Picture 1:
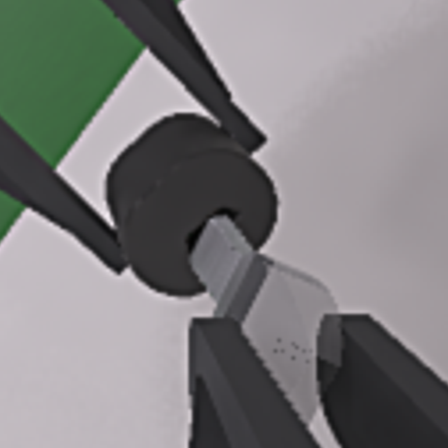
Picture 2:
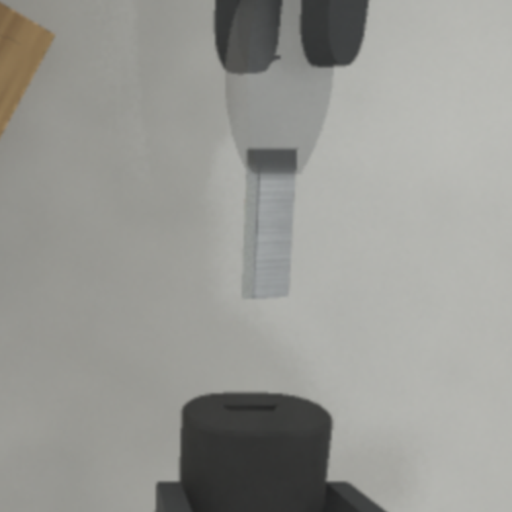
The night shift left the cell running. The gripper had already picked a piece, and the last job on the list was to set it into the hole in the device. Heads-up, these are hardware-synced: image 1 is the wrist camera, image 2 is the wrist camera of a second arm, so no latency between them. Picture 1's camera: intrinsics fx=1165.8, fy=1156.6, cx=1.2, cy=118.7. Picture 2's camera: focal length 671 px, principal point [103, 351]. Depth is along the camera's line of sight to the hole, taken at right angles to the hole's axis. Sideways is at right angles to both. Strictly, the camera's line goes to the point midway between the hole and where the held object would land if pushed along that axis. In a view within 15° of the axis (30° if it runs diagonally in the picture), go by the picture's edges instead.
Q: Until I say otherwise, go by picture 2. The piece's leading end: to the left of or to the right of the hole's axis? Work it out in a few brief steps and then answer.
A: Tip at [268, 297], hole at [250, 406]
Gap along the axis ≈ 16.6 mm
Pushed straight in, it lands at [259, 419]
Its miss has a component of 9.8 px right
Scale that way ≈ 7.53 px/mm
Offset = 9.8 / 7.53 = 1.3 mm
Final answer: right
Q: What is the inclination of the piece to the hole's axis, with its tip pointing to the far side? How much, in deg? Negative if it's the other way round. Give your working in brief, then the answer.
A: Tip at [268, 297]
30 mm back along its center line: [281, 38]
If it were straight, that would be at [287, 36]
The difference has a component of 2.0 px to the far side
At about 1.34 px/mm, that's 2.0 / 1.34 = 1.5 mm
Its back end leans asin(1.5 / 30) = 3° that way, so its tip points to the near side
Final answer: -3
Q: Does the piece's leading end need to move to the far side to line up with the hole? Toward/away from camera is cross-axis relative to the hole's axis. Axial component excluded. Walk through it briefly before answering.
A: Picture 2: tip at [268, 297], hole at [250, 406]
Picture 1: tip at [205, 241], hole at [210, 229]
Let g be the gap along the axis, d the offset away from picture 2's camera, and s the offset to the right in picture 2
s ≈ 1.3 mm
In picture 2 it looks 13.9 mm out along the axis: 0.93 g + 0.36 d = 13.9
In picture 1 it looks 0.8 mm out along the axis: 0.31 g + 0.95 d - 0.04 s = 0.8
Solving: g = 16.7 mm, d = -4.6 mm
Final answer: yes
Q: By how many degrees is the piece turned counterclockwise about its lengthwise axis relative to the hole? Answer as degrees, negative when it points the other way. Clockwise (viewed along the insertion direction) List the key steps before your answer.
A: Across its tip, its midline runs from [245, 299] to [290, 295]
Matched to the hole, that would run from [241, 297] to [294, 297]
So it's rolled about 22° counterclockwise
Final answer: 22
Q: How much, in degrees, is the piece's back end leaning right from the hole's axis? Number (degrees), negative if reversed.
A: -1
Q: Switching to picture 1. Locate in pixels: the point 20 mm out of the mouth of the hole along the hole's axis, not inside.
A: [242, 279]
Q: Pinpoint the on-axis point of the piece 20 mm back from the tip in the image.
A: [251, 308]
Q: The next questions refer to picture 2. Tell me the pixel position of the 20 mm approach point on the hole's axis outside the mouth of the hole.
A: [259, 264]
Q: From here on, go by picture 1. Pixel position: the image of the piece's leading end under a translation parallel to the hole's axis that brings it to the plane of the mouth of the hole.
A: [183, 204]
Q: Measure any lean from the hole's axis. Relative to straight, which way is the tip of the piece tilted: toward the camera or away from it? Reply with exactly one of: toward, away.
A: toward
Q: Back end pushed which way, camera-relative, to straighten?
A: Toward the camera.
